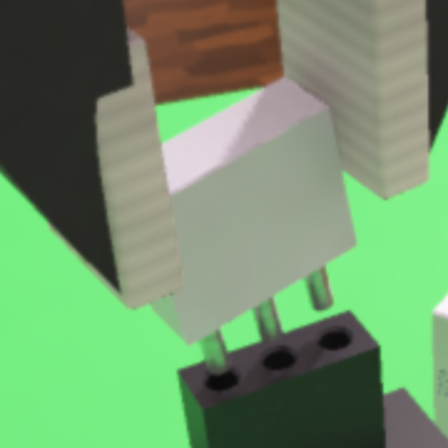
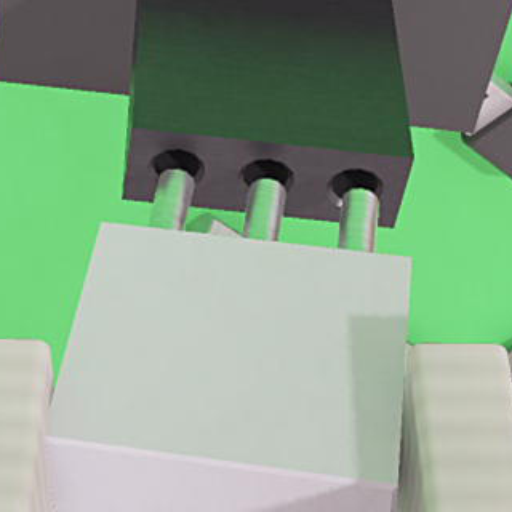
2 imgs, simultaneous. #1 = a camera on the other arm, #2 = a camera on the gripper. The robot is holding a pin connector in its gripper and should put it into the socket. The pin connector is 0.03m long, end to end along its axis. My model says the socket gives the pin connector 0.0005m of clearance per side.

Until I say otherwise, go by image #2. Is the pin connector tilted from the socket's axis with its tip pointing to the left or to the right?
Right
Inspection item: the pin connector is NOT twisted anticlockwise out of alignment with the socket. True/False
False
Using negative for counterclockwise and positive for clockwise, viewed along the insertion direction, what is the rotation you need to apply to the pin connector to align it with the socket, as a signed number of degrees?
+8.1°
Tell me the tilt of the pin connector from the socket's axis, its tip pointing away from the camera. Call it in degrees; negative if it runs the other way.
-0.6
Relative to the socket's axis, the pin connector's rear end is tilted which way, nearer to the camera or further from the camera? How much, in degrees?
0.6° further
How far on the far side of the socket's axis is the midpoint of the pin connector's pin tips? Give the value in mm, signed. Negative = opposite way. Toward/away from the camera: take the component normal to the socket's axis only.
-1.4
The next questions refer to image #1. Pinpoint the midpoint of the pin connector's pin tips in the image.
(271, 333)
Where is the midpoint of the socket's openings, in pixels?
(278, 357)
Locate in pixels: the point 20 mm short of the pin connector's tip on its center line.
(236, 211)
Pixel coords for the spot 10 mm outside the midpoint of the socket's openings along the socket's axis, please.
(271, 294)
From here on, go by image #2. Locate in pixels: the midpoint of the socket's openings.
(265, 179)
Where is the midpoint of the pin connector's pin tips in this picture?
(267, 192)
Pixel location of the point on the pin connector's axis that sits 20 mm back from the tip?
(236, 380)
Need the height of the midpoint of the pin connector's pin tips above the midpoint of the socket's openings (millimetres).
3.0
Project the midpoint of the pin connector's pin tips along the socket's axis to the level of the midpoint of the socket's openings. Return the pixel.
(266, 167)
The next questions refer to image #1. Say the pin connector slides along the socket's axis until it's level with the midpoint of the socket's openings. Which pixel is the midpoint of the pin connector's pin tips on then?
(273, 352)
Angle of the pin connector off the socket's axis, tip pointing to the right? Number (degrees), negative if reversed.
6.8
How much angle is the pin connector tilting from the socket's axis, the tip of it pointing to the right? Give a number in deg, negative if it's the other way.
6.8
